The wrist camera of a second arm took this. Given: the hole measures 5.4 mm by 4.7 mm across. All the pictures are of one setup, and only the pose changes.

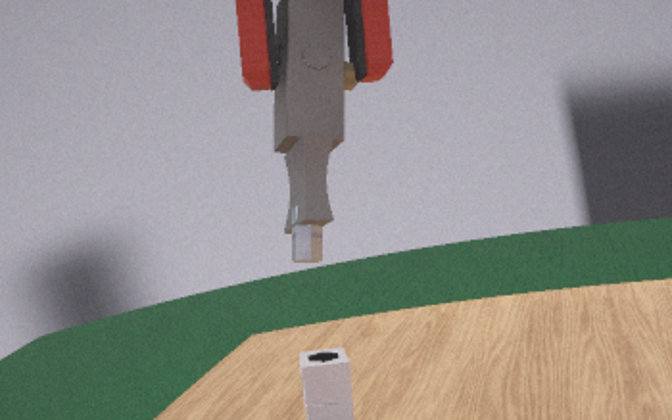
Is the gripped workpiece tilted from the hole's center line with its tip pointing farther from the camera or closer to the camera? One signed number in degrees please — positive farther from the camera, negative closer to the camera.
-15.7
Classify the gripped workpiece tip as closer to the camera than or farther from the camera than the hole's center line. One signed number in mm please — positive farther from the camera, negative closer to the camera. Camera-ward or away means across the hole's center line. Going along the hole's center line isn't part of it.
0.5
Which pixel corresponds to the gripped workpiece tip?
(307, 261)
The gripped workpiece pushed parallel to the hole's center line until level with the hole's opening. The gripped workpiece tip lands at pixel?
(316, 356)

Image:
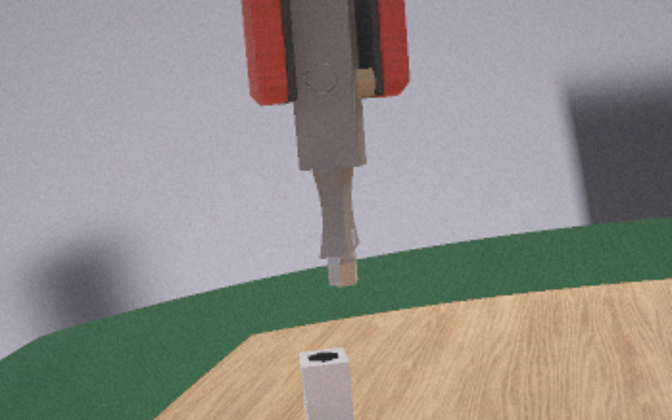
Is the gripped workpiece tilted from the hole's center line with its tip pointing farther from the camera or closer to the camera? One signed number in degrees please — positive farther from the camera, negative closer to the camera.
0.0
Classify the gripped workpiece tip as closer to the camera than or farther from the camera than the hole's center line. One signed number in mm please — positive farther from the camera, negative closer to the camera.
2.4
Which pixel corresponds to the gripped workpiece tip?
(343, 283)
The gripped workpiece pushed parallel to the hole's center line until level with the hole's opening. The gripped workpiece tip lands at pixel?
(349, 350)
